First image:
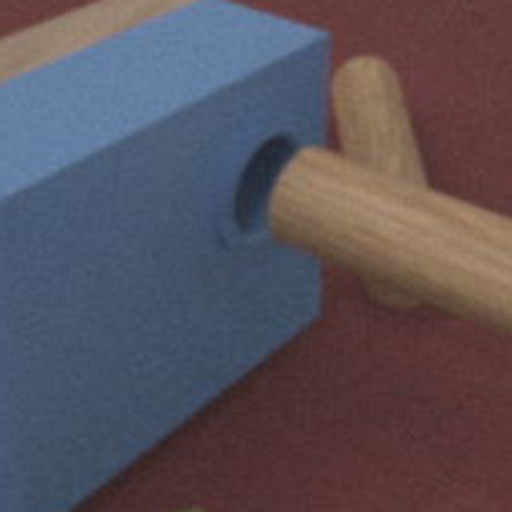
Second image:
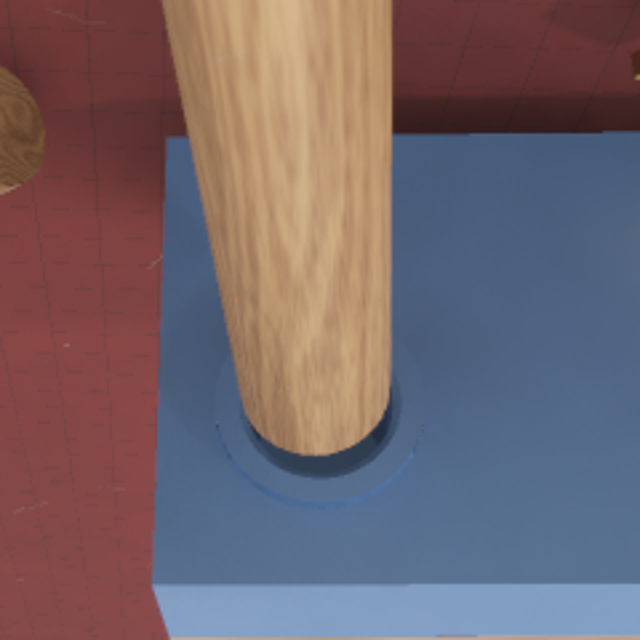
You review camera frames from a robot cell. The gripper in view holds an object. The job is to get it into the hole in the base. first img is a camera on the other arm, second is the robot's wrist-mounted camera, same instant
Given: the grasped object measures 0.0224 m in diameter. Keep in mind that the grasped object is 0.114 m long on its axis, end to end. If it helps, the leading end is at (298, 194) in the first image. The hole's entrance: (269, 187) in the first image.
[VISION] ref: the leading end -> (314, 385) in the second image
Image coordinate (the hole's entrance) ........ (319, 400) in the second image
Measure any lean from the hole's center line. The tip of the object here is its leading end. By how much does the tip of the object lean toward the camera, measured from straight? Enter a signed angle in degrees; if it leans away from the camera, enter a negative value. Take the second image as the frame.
3°
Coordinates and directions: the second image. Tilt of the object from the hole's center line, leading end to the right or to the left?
right
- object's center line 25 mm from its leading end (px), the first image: (396, 233)
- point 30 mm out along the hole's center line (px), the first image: (383, 229)
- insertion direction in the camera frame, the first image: [-0.88, -0.27, 0.40]
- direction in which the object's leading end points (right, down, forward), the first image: [-0.89, -0.30, 0.33]
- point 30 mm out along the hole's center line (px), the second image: (322, 321)
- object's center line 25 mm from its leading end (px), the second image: (307, 308)
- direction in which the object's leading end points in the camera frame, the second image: [0.07, 0.48, 0.87]
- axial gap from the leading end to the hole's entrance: 7.1 mm
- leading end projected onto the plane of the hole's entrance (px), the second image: (314, 402)
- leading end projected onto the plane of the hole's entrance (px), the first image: (272, 184)
